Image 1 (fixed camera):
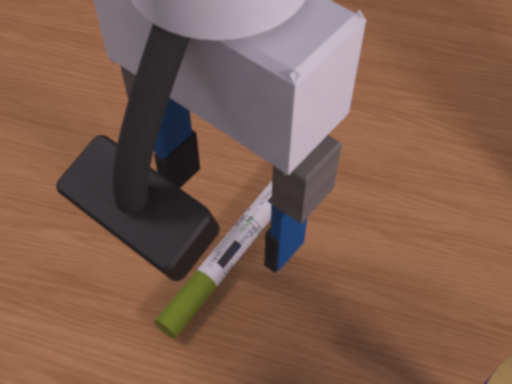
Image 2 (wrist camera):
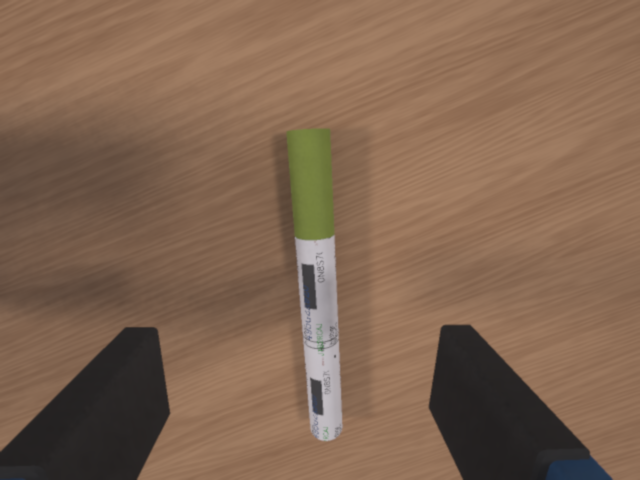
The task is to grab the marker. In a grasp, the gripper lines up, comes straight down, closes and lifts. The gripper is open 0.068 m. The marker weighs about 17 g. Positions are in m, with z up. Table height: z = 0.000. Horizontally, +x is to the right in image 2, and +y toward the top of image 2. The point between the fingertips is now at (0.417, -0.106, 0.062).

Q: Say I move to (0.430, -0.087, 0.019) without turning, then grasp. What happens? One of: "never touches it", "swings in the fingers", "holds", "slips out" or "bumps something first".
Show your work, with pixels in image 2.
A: Open fingertips: (244, 246) and (425, 247)
Their height above the table: 0.019 m
Way in: clear.
Between the pads: nothing. They close 0.003 m short of it.
Answer: never touches it
